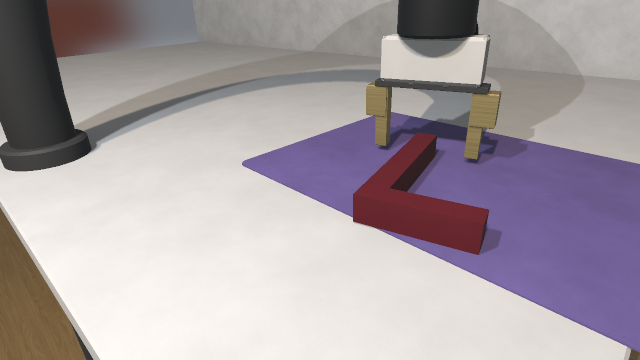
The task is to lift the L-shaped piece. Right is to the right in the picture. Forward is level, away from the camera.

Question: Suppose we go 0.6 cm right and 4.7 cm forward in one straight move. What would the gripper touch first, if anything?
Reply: Nothing
